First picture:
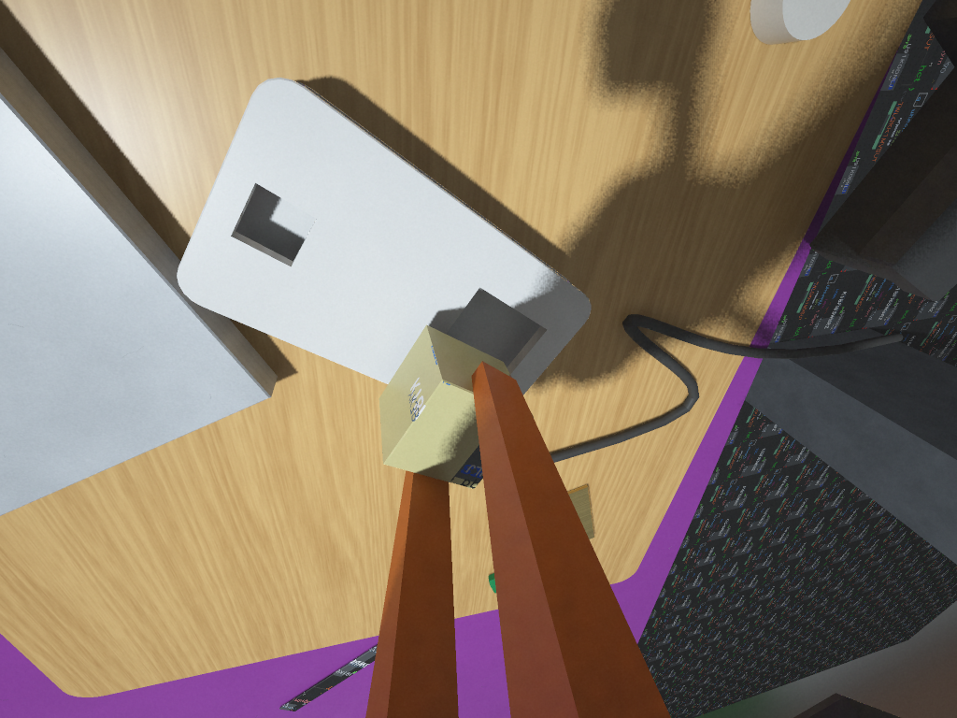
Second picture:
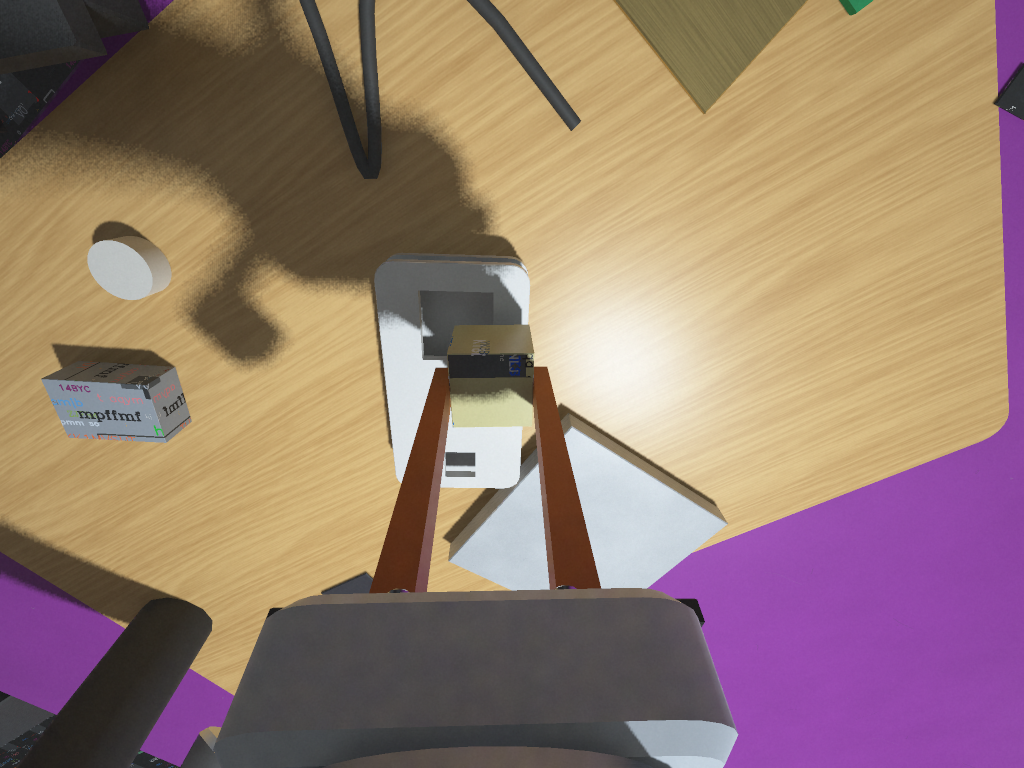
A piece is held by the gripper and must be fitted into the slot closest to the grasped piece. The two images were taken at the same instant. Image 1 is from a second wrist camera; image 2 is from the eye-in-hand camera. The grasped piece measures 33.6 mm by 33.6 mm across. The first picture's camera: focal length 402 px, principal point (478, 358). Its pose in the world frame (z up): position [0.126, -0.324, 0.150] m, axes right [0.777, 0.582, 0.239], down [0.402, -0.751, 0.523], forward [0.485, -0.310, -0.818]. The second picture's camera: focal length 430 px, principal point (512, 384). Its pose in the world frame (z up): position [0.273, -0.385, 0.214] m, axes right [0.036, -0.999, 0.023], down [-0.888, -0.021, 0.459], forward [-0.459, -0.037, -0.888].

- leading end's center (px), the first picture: (442, 379)
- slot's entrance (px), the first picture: (488, 344)
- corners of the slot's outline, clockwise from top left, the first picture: (479, 287), (547, 329), (495, 392), (427, 360)
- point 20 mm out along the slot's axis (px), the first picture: (503, 373)
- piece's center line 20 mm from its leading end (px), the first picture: (452, 413)
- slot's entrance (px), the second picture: (456, 327)
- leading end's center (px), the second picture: (493, 358)
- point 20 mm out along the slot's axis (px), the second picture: (452, 343)
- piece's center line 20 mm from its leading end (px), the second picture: (492, 377)
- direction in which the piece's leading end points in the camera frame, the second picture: [-0.02, -0.46, 0.89]
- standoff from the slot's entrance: 8.9 mm
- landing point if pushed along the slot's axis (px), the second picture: (493, 351)
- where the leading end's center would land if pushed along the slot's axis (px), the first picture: (438, 366)
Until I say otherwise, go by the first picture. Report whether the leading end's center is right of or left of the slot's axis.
left
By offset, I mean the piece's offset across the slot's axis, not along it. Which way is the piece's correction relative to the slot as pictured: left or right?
Right
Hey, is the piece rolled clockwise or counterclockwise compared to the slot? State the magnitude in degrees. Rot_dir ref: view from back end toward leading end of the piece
2.1° counterclockwise
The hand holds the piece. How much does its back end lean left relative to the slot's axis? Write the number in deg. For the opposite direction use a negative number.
0.0
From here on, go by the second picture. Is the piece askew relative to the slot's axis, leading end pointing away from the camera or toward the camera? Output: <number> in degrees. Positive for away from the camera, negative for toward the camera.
0.0
